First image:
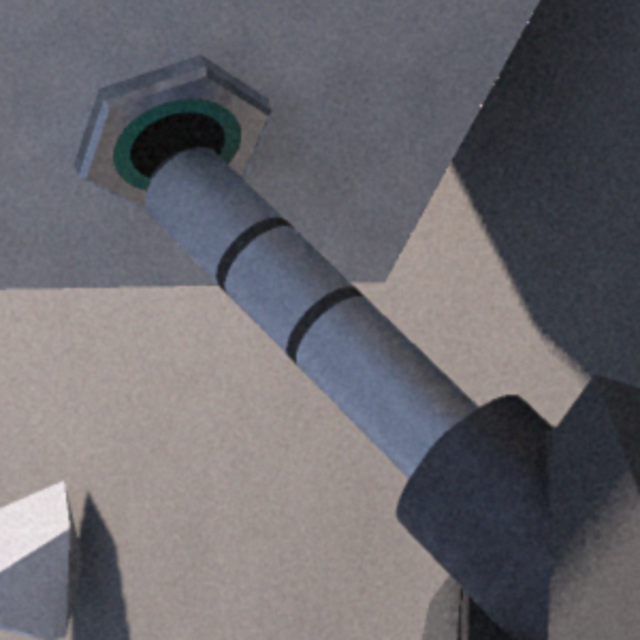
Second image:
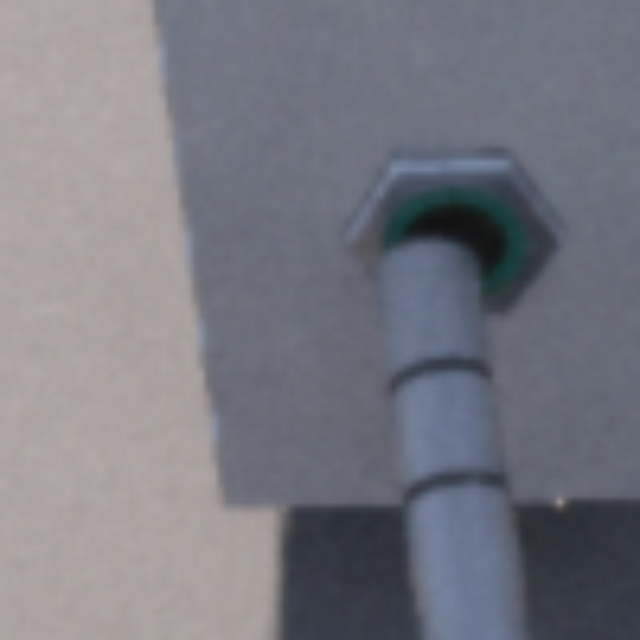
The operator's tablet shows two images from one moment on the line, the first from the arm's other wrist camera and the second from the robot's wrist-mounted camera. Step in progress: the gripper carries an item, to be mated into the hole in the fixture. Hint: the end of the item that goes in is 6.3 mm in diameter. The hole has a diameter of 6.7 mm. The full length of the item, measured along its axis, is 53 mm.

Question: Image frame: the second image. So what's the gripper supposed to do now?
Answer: Swing the item's rear end 7 deg left and 20 deg toward the camera, pivoting on its leading end. Move the item 2 mm right. Then push it straight in.
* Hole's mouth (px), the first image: (178, 146)
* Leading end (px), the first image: (175, 176)
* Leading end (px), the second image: (423, 256)
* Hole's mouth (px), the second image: (454, 245)
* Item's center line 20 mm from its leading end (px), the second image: (464, 547)
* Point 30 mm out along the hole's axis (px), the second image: (456, 597)
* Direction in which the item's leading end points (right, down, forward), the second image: [-0.14, -0.90, 0.42]
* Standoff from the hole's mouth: 1 mm
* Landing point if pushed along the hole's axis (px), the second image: (423, 246)
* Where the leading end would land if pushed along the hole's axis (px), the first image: (171, 166)
